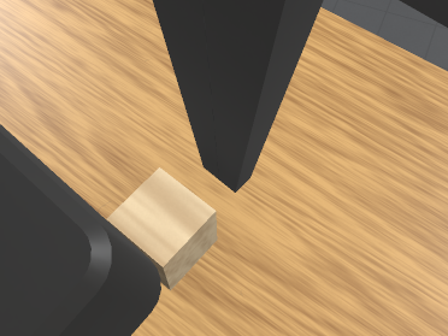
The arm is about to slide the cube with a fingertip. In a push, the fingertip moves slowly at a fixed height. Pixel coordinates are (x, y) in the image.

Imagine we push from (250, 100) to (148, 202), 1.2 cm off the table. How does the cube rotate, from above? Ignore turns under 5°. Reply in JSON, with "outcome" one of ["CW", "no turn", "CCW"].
{"outcome": "CCW"}
